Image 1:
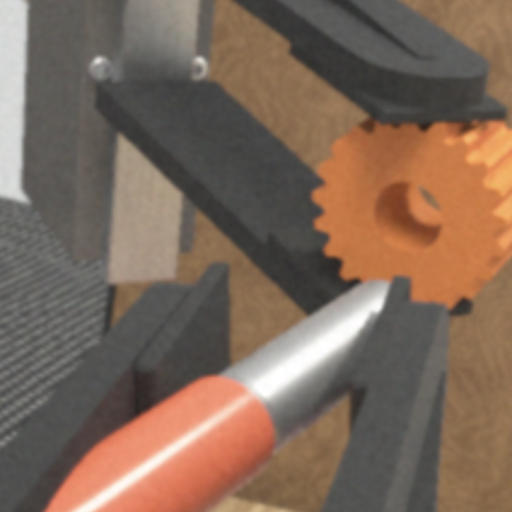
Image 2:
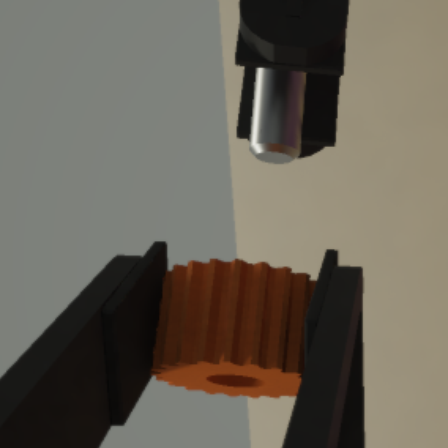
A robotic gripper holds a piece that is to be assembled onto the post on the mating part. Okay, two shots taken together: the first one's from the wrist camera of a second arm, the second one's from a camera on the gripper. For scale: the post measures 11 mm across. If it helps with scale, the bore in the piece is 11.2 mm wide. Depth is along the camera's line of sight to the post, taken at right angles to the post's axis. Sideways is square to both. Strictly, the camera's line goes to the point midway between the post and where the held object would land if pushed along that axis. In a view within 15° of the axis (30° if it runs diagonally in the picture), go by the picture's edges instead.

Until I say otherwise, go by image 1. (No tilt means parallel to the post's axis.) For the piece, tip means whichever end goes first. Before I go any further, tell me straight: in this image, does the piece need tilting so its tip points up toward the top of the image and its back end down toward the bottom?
Yes

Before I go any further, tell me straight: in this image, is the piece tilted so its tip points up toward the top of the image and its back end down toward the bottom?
No

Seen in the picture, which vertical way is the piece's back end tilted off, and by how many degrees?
Up, 5°

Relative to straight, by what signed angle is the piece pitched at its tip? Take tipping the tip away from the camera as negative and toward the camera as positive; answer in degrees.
+5°

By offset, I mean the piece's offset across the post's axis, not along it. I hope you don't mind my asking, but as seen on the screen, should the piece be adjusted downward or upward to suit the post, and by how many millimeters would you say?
Downward, 10.3 mm

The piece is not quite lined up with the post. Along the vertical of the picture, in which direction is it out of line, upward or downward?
Upward

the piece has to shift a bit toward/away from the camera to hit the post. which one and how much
toward, 8.2 mm

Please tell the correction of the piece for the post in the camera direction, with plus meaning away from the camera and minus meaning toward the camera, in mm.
-8.2 mm
